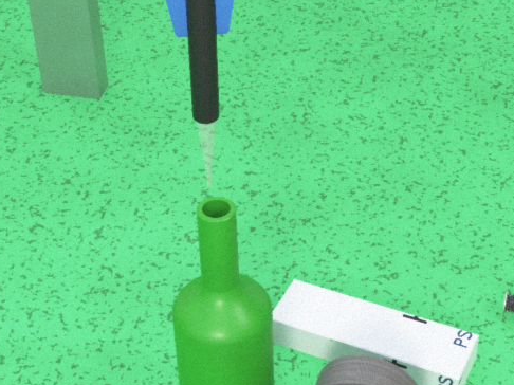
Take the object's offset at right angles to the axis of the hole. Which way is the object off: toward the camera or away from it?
Away from the camera, 3 mm.
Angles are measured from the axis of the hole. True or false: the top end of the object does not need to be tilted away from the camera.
False
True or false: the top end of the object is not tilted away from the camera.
True
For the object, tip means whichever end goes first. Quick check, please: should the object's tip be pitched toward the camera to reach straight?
Yes
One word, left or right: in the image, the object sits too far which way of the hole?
left
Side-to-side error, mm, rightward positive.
-2 mm
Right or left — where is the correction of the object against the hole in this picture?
Right
